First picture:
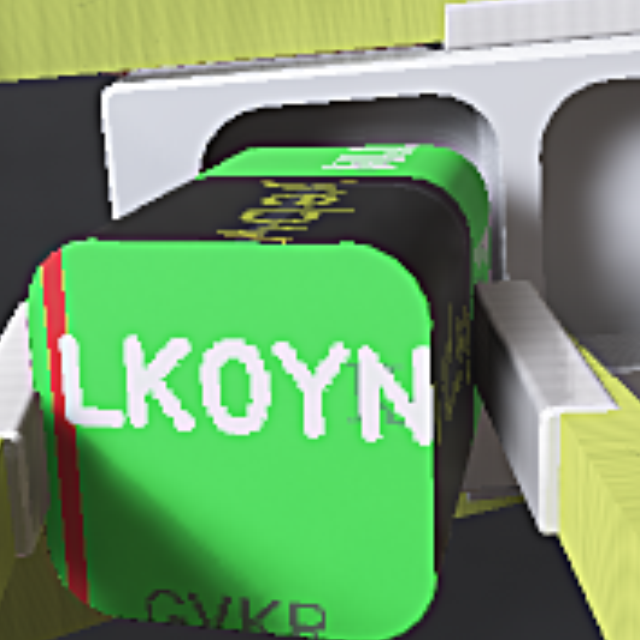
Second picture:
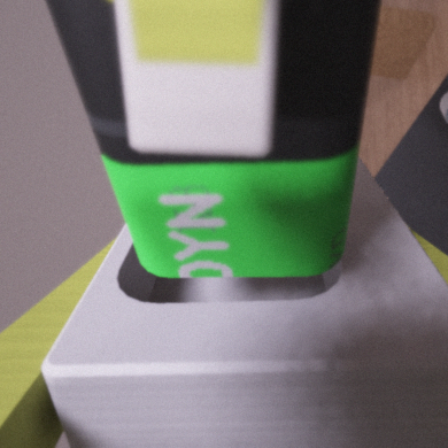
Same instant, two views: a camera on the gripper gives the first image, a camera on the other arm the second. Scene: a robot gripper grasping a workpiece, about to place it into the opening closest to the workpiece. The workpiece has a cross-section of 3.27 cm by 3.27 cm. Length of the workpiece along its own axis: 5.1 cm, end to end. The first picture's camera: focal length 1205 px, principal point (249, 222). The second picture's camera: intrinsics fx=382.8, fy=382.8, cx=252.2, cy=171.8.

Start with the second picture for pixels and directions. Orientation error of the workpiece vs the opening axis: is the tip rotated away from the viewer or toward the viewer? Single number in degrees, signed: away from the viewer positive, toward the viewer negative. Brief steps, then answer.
If it were straight, the workpiece would be seen about 62° from end-on
It's seen about 47° from end-on
Its rear end leans 62 - 47 = 15° toward the viewer, so its tip points away from the viewer
Answer: +15

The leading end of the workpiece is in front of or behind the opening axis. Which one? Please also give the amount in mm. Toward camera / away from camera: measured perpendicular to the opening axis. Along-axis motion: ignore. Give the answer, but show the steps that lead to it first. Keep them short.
The second picture: tip at (243, 201), opening at (232, 233)
The first picture: tip at (349, 282), opening at (355, 248)
Let g be the gap along the axis, d the offset away from the second picture's camera, and s the offset to the right in the second picture
s ≈ 2.2 mm
In the second picture it looks 5.4 mm out along the axis: 0.85 g + 0.53 d - 0.01 s = 5.4
In the first picture it looks -1.9 mm across the axis (right is positive): 0.98 d - 0.18 s = -1.9
Solving: g = 7.3 mm, d = -1.5 mm
Answer: in front, 1.5 mm

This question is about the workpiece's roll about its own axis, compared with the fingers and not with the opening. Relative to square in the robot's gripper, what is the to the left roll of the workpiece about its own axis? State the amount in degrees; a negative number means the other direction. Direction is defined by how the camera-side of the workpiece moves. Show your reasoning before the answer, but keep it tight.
Across its tip, its midline runs from (153, 203) to (335, 199)
Square in the fingers, that would run from (153, 203) to (335, 199)
So it's rolled about 0°
Answer: 0

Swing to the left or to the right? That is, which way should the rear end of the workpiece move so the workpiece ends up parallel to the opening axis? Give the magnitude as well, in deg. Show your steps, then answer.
Tip at (243, 201)
10 mm back along its center line: (239, 156)
If it were straight, that would be at (240, 149)
The difference has a component of 1.8 px to the left
At about 6.01 px/mm, that's 1.8 / 6.01 = 0.3 mm
Its rear end leans asin(0.3 / 10) = 2° that way, so its tip points to the right
Answer: right, 2°

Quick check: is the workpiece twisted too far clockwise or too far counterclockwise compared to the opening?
clockwise
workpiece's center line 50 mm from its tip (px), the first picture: (229, 438)
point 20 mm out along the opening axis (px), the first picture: (369, 289)
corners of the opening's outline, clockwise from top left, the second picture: (158, 192), (316, 187), (353, 298), (100, 305)
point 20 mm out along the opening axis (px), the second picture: (226, 132)
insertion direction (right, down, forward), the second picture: [0.04, 0.92, 0.40]
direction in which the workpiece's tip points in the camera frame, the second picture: [0.05, 0.78, 0.62]
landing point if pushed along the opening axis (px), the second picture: (245, 236)
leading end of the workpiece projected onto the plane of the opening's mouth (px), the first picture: (345, 268)
